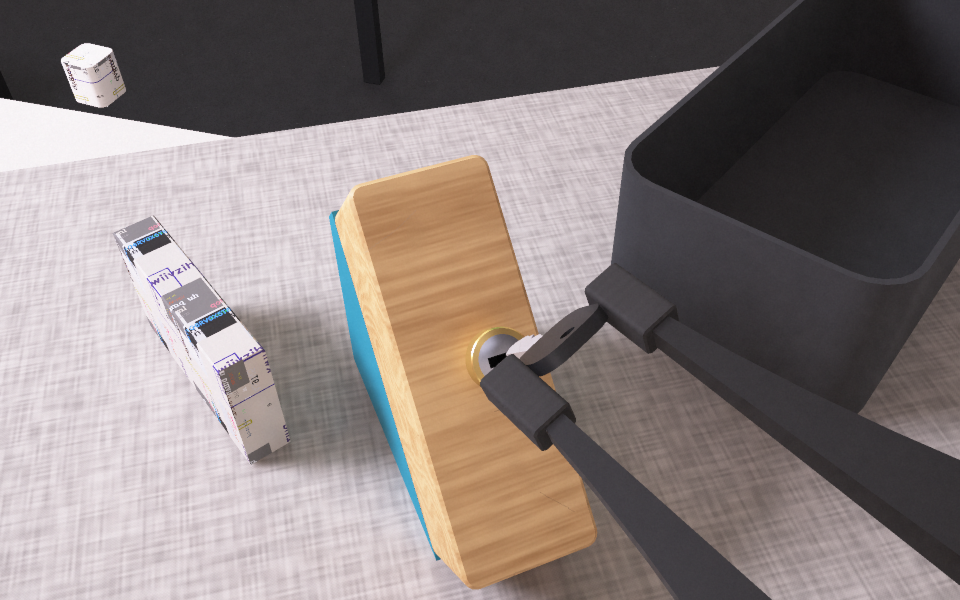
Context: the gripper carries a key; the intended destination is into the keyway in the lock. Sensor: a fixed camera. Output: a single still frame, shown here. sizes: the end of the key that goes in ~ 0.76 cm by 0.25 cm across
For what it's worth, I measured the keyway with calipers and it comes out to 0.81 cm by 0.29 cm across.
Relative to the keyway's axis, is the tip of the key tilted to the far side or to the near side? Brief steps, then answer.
If it were straight, the key would be seen about 17° from end-on
It's seen about 19° from end-on
Its back end leans 19 - 17 = 2° to the far side, so its tip points to the near side
Final answer: near side
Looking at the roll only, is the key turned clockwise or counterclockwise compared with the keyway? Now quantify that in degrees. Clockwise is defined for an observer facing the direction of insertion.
counterclockwise, 23°
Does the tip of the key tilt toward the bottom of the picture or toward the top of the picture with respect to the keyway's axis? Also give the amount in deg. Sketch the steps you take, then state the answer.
Tip at (515, 349)
30 mm back along its center line: (558, 341)
If it were straight, that would be at (553, 347)
The difference has a component of 6.3 px toward the top of the picture
At about 4.39 px/mm, that's 6.3 / 4.39 = 1.4 mm
Its back end leans asin(1.4 / 30) = 3° that way, so its tip points toward the bottom of the picture
Final answer: down, 3°
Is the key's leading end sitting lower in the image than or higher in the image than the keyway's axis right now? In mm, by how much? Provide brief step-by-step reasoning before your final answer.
Tip at (515, 349), keyway at (502, 359)
Gap along the axis ≈ 11.0 mm
Pushed straight in, it lands at (503, 349)
Its miss has a component of 9.5 px toward the top of the picture
Scale that way ≈ 3.68 px/mm
Offset = 9.5 / 3.68 = 2.6 mm
Final answer: higher, 2.6 mm
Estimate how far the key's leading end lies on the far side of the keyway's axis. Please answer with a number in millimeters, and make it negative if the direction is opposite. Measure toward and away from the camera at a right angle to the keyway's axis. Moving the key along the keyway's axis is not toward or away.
0.4
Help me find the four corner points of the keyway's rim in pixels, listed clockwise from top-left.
(487, 358), (514, 349), (517, 359), (490, 368)
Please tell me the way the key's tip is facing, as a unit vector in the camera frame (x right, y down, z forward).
[-0.29, 0.11, 0.95]
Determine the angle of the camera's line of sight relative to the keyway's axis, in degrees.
16°
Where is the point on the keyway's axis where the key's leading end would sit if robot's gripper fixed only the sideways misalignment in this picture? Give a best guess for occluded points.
(514, 359)
